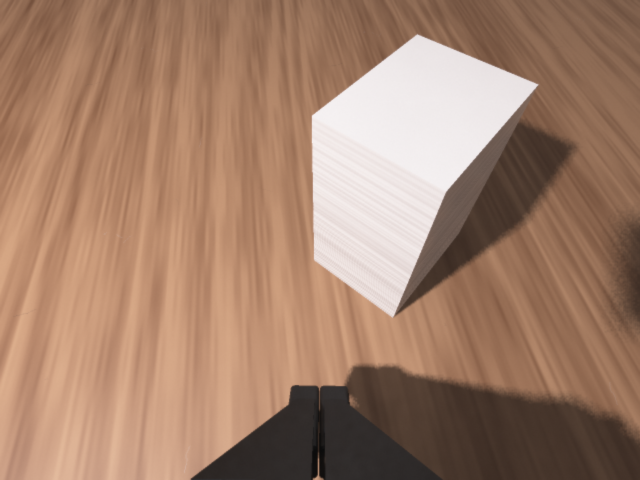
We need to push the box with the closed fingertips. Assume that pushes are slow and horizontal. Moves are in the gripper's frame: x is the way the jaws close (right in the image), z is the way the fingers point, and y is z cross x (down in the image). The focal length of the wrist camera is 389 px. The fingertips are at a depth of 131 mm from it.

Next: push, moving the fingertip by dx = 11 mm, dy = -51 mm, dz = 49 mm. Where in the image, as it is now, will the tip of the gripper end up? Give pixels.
[346, 226]

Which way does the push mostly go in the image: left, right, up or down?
up

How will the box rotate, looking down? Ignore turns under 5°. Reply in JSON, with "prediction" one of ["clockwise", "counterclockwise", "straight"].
{"prediction": "clockwise"}

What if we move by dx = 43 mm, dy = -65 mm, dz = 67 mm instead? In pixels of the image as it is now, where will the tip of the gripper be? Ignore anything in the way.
[413, 192]
